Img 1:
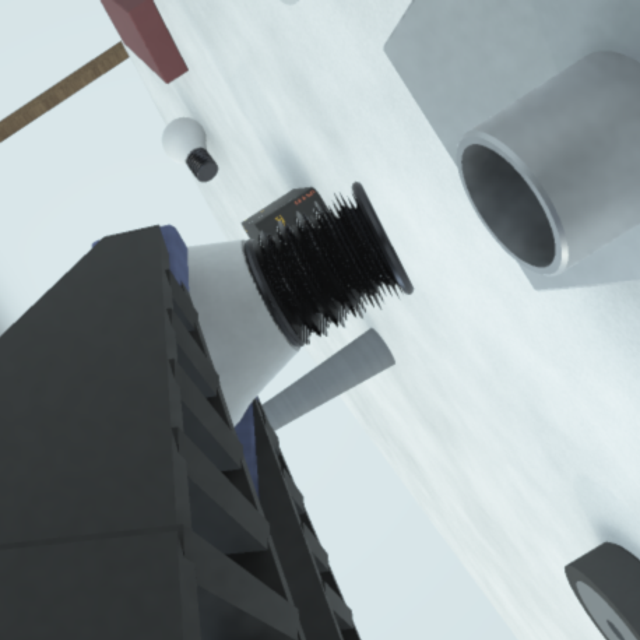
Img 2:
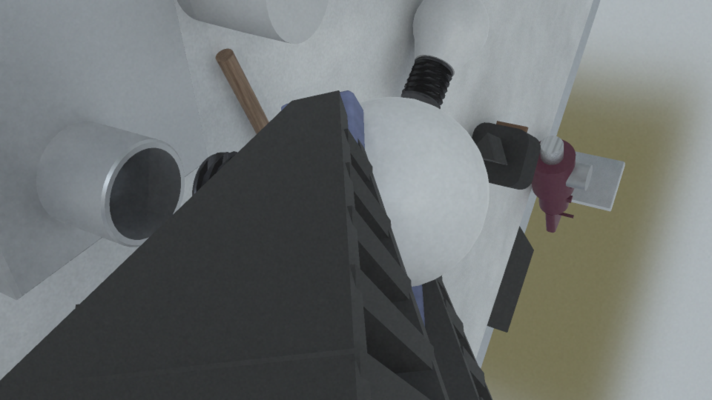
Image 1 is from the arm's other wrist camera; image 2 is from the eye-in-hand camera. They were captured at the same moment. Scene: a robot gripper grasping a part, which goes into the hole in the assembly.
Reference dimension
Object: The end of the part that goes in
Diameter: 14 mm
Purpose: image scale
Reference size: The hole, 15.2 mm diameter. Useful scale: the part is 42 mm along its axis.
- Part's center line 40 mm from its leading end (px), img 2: x=464, y=191

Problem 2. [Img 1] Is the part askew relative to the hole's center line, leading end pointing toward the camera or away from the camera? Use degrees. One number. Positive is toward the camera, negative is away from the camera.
13.7

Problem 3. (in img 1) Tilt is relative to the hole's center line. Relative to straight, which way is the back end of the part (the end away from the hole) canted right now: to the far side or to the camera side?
Far side
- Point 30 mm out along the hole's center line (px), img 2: x=303, y=245
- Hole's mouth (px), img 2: x=147, y=194
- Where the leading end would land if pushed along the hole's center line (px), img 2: x=164, y=178
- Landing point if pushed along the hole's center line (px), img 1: x=483, y=174
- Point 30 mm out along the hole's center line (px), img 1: x=264, y=359

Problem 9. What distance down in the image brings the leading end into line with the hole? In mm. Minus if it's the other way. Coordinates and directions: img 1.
4.1
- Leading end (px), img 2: x=220, y=196
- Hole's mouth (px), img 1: x=506, y=206
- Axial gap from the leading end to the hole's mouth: 11.9 mm
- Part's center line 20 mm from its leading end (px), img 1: x=224, y=318
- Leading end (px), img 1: x=387, y=235

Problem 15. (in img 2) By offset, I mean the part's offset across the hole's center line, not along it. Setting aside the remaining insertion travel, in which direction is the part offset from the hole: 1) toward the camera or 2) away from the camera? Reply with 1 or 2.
2

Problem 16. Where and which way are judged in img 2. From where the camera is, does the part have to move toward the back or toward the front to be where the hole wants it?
front
